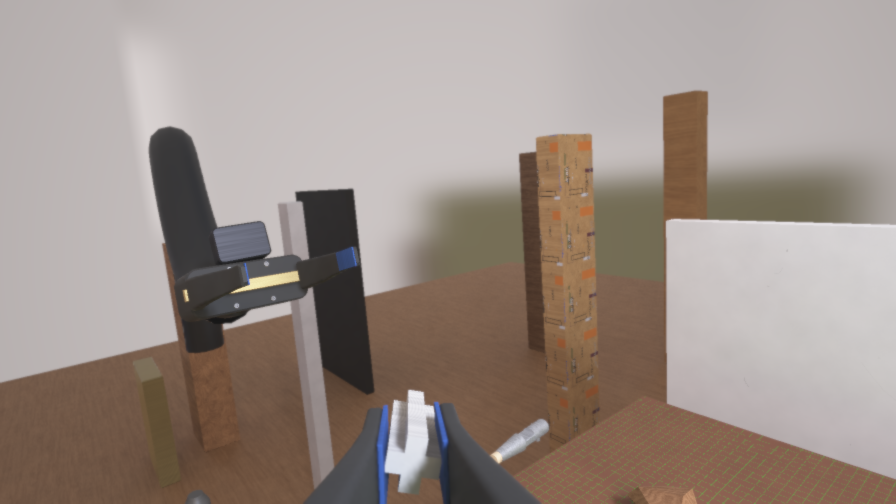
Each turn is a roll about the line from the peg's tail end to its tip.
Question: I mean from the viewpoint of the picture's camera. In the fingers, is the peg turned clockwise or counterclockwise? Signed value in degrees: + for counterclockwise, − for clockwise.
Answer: -12

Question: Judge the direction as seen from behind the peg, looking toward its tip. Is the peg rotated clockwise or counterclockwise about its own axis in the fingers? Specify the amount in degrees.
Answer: clockwise, 12°
